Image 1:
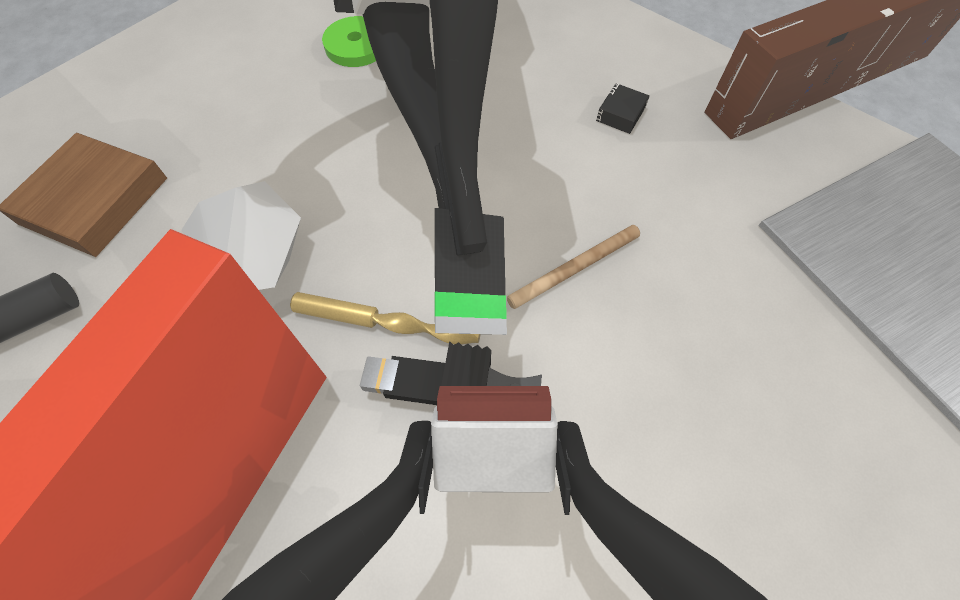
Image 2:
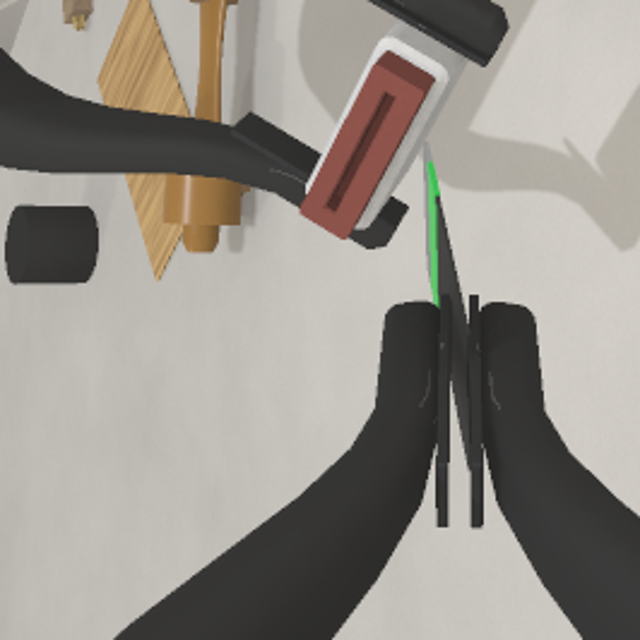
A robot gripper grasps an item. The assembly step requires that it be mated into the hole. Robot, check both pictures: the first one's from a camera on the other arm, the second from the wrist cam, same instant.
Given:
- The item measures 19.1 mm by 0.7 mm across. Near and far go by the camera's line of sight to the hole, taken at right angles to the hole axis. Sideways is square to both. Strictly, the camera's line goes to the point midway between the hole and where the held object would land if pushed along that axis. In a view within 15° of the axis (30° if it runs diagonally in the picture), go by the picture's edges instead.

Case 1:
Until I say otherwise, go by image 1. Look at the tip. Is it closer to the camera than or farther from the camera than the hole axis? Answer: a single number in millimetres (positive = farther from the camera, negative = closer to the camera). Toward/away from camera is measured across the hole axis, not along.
11.4
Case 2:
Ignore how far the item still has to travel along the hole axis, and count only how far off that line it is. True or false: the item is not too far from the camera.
False
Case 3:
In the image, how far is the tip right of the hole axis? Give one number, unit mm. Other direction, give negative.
-5.2
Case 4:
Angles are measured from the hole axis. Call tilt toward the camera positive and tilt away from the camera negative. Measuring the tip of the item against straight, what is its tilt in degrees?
+27°
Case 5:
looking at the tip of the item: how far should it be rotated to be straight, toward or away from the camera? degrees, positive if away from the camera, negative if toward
+27°
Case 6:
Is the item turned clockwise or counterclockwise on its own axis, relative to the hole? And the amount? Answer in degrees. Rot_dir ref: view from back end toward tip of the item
counterclockwise, 26°
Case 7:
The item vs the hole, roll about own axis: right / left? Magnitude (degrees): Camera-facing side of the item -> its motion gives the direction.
right, 26°
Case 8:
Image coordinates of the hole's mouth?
(494, 393)
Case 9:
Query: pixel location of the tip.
(471, 333)
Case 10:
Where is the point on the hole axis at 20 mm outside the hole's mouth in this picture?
(493, 312)
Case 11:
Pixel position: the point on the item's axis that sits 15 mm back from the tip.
(470, 274)
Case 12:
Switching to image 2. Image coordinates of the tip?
(427, 205)
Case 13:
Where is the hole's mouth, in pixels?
(359, 154)
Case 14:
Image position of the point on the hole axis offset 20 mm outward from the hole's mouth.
(299, 227)
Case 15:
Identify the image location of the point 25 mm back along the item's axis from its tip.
(459, 359)
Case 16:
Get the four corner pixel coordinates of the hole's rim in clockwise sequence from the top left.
(385, 93), (394, 98), (334, 213), (325, 207)
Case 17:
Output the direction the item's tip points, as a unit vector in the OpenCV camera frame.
[-0.11, -0.49, 0.87]
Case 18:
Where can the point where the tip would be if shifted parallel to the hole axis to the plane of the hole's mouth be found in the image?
(451, 168)
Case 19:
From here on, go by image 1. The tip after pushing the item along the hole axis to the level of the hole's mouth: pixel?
(472, 371)
